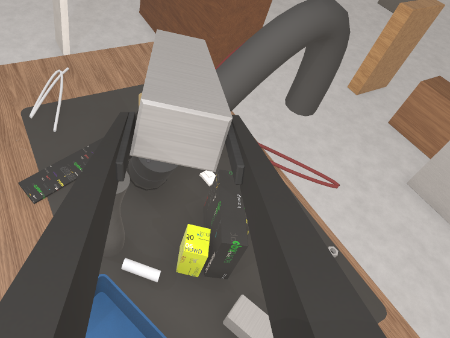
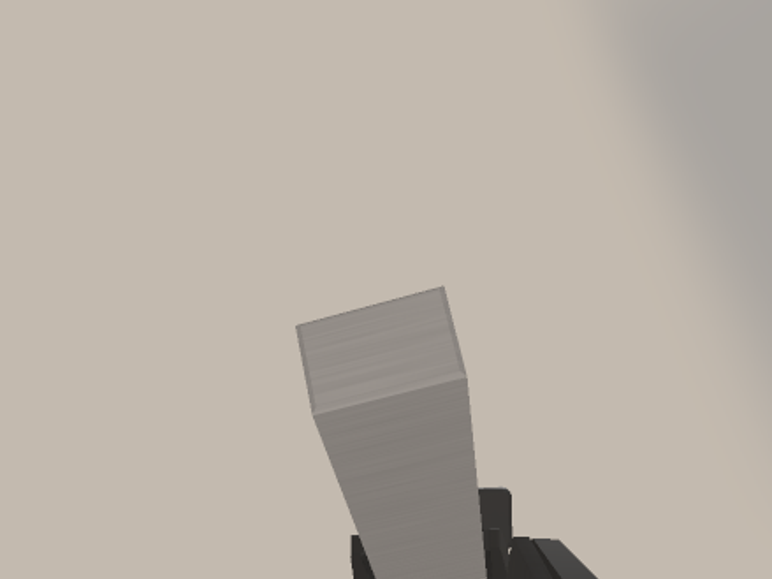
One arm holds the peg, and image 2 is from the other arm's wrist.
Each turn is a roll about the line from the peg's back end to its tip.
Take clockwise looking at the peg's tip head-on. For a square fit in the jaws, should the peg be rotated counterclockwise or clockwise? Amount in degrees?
11° clockwise
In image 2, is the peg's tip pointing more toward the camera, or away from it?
Toward
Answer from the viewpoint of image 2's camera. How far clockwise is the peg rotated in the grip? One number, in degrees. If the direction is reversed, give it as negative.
-11
